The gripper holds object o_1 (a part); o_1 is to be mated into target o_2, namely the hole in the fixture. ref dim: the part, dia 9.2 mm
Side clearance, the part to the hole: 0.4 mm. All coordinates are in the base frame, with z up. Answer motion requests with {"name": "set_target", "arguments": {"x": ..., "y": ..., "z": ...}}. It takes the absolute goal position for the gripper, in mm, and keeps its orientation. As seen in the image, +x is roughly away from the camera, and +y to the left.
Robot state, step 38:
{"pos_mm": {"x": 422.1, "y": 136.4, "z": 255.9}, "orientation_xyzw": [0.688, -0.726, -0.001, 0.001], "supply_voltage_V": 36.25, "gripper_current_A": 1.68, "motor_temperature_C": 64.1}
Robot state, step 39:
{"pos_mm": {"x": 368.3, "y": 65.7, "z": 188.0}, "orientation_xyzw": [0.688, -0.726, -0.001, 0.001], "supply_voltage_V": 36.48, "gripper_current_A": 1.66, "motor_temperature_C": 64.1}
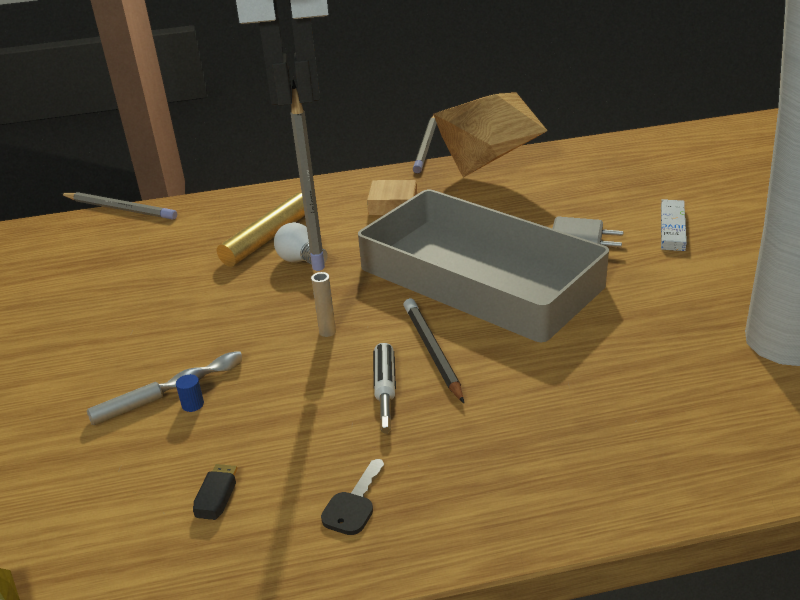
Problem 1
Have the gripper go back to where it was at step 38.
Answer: {"name": "set_target", "arguments": {"x": 422.1, "y": 136.4, "z": 255.9}}

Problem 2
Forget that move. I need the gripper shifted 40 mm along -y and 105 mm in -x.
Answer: {"name": "set_target", "arguments": {"x": 263.3, "y": 25.7, "z": 188.0}}
